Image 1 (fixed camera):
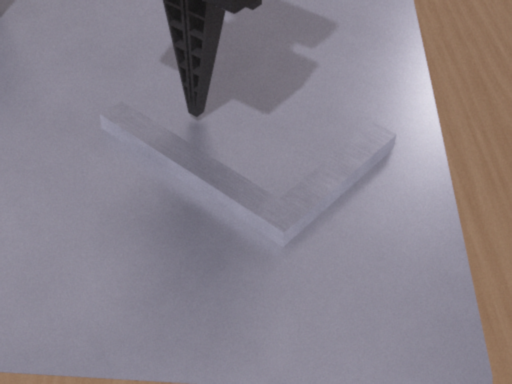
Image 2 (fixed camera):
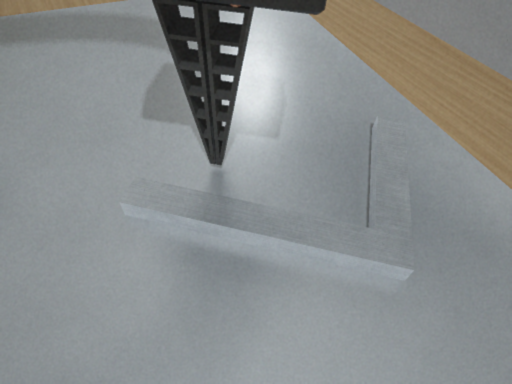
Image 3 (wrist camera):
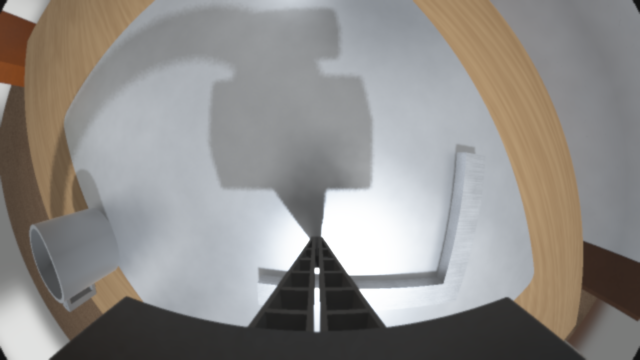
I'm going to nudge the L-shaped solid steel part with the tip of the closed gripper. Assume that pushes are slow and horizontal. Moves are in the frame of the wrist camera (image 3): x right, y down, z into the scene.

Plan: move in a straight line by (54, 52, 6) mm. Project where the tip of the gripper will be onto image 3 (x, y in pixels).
(385, 299)

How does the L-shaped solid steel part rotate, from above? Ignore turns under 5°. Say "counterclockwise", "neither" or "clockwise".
counterclockwise
